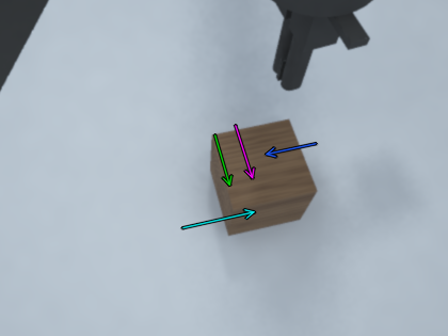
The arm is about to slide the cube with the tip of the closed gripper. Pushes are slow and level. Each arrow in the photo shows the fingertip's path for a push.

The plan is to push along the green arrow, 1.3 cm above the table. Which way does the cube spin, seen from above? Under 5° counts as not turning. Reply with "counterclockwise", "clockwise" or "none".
counterclockwise
